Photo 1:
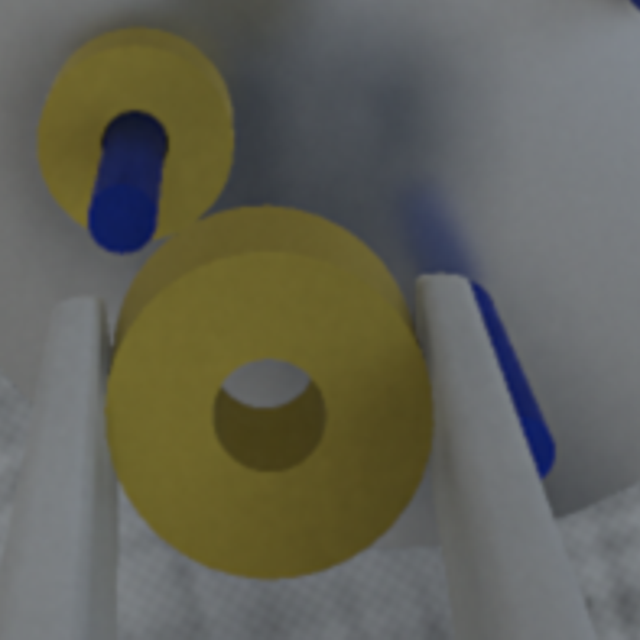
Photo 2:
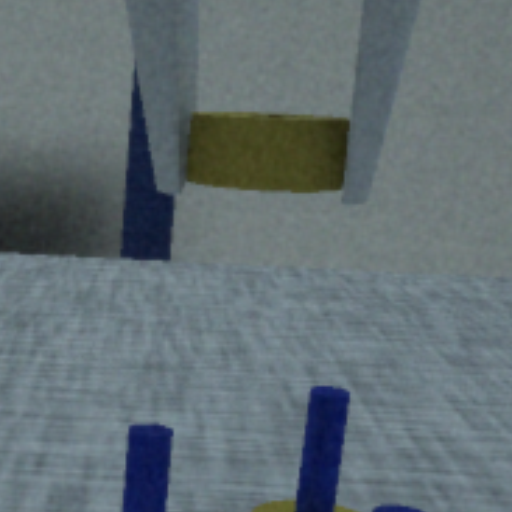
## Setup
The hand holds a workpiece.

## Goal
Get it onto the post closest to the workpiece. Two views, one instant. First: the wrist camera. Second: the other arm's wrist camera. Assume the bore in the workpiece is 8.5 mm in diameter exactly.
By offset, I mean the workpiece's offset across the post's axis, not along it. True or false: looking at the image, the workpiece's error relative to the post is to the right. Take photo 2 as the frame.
True
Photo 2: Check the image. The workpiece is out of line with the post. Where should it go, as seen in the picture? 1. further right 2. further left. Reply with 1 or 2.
2
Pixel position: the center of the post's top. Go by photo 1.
(122, 219)
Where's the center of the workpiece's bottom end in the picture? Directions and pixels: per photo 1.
(264, 355)
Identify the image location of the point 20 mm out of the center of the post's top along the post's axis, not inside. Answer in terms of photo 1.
(109, 293)
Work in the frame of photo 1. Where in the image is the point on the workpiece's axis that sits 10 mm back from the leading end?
(269, 413)
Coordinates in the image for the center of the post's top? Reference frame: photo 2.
(150, 429)
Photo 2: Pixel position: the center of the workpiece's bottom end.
(263, 184)
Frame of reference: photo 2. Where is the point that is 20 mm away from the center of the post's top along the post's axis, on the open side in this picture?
(160, 313)
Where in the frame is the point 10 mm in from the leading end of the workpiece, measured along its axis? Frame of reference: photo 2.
(271, 118)
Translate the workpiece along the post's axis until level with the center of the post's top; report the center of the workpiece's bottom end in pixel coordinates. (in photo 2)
(236, 435)
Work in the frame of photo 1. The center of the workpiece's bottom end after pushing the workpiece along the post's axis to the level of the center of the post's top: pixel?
(252, 186)
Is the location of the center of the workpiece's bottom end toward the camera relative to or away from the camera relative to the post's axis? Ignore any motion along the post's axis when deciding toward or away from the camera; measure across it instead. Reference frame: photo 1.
Toward
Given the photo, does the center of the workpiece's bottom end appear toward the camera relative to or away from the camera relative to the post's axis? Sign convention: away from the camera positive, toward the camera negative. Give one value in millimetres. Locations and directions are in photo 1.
-4.4
